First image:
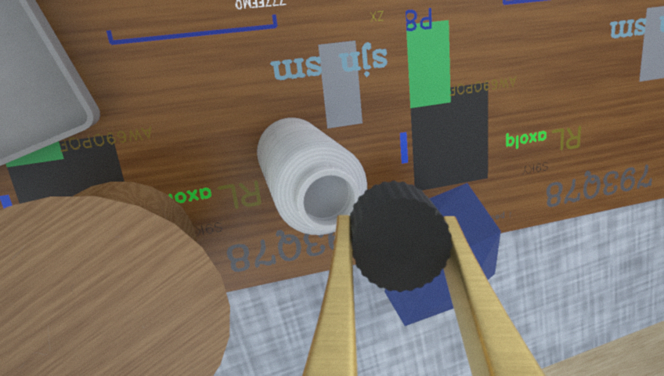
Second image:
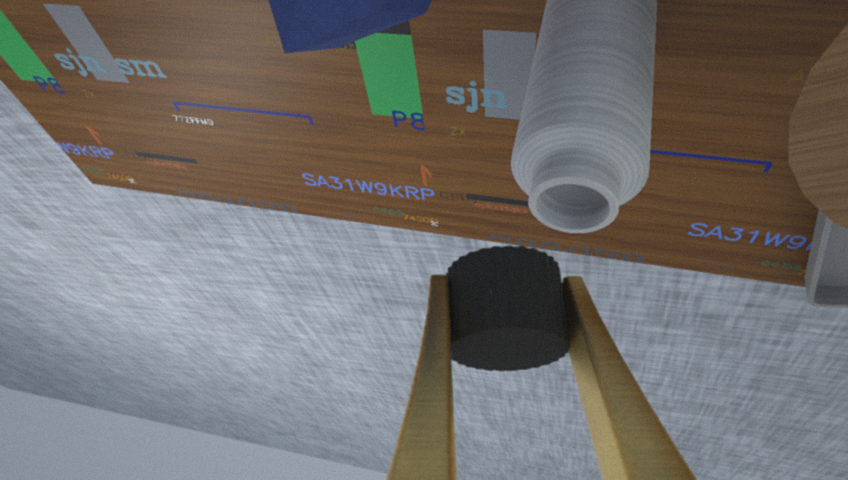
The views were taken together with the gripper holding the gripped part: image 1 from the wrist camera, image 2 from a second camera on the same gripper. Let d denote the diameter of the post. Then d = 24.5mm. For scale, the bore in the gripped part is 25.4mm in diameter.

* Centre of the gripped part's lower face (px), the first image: (392, 222)
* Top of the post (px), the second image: (572, 207)
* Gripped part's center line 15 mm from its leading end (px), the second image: (506, 328)
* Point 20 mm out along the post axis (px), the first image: (343, 218)
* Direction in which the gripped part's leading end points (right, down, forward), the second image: [0.01, -0.85, 0.52]
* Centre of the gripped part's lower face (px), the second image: (502, 274)
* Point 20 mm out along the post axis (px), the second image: (564, 267)
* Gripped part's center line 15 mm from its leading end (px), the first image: (398, 239)
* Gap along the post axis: 26.3 mm
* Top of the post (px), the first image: (329, 200)
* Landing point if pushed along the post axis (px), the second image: (518, 196)

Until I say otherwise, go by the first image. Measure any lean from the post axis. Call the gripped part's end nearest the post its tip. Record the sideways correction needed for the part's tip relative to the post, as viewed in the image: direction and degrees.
Left, 14°
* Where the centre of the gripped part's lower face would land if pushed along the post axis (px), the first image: (367, 199)

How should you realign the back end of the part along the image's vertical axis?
Tilt it down

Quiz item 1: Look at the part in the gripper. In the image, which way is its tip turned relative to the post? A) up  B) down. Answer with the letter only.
B
